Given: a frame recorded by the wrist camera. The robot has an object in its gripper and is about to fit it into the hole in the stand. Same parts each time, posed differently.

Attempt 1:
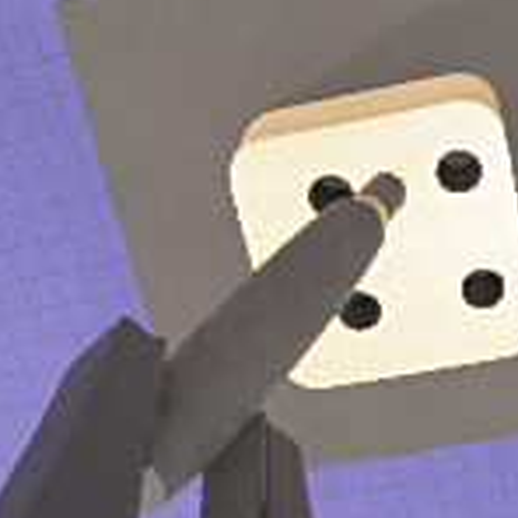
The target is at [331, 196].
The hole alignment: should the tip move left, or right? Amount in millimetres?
Left, 10.7 mm
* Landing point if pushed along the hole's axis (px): [389, 183]
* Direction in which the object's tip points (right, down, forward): [0.46, -0.36, 0.81]

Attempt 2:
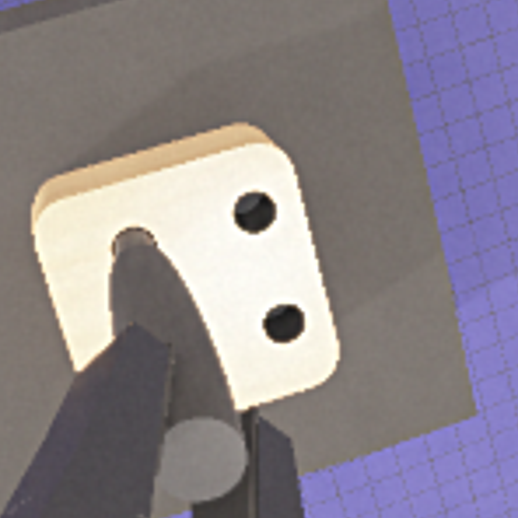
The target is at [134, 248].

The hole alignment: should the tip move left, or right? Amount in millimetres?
Right, 0.1 mm
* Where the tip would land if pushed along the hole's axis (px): [133, 247]
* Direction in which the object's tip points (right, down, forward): [-0.20, -0.18, 0.96]

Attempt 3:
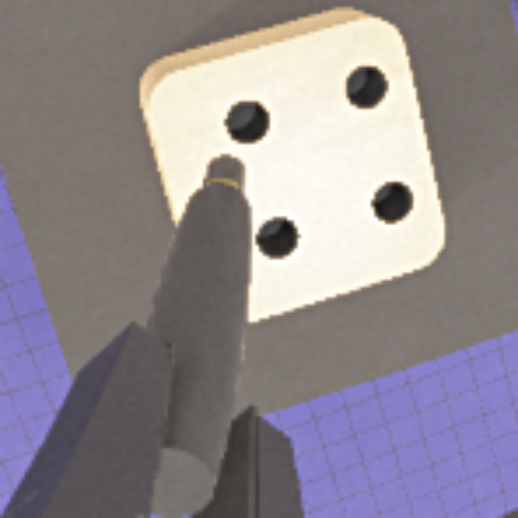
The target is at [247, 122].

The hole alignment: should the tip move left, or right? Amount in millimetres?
Right, 5.4 mm
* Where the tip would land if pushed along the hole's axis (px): [221, 164]
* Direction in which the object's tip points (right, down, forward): [0.05, -0.39, 0.92]

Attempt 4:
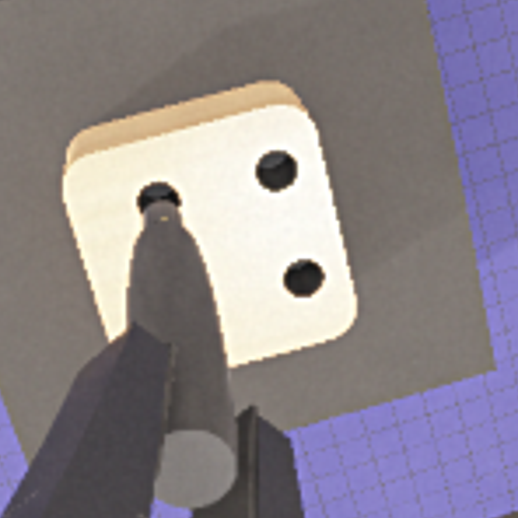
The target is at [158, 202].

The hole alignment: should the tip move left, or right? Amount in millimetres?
Left, 0.3 mm
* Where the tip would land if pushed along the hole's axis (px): [160, 201]
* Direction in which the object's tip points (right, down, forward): [-0.12, -0.26, 0.96]

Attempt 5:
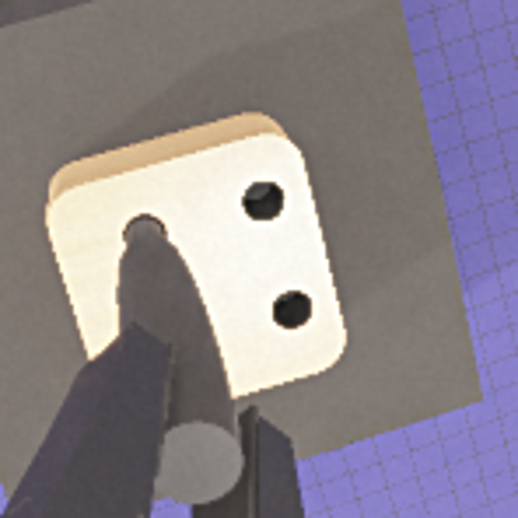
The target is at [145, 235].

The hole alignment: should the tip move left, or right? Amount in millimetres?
Right, 0.2 mm
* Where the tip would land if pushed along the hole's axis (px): [142, 228]
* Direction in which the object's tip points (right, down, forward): [-0.17, -0.21, 0.96]

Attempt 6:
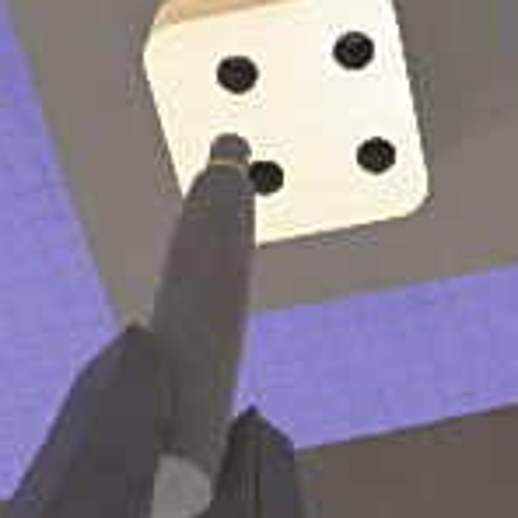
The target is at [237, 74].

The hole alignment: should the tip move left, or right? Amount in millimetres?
Left, 0.6 mm
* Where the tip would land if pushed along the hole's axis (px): [237, 92]
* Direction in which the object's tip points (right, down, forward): [0.07, -0.45, 0.89]

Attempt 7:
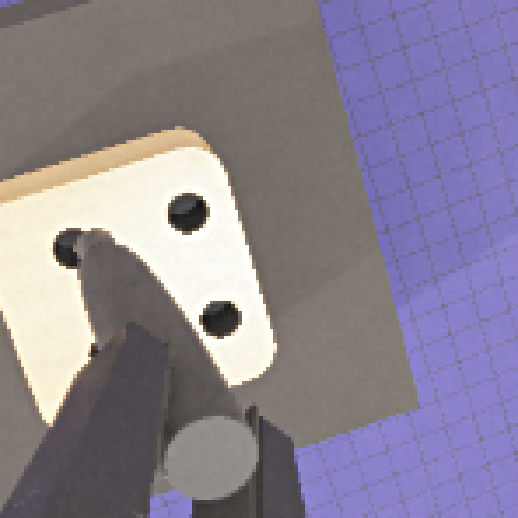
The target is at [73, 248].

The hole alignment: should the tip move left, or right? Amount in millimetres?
Left, 4.5 mm
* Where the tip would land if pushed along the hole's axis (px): [92, 227]
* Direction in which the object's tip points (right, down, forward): [-0.29, -0.19, 0.94]

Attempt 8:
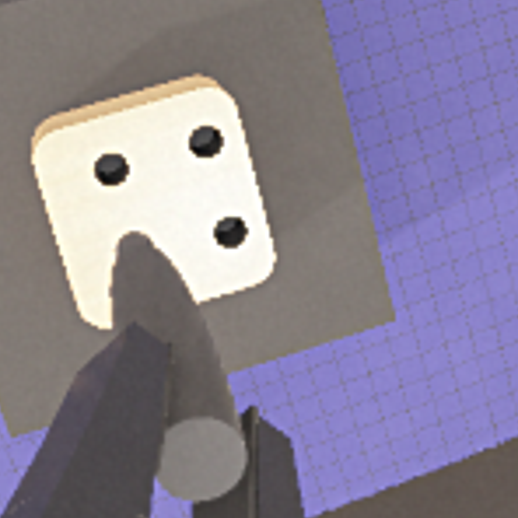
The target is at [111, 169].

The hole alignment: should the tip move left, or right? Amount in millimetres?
0.0 mm
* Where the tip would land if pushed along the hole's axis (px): [111, 169]
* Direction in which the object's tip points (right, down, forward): [-0.19, -0.18, 0.96]
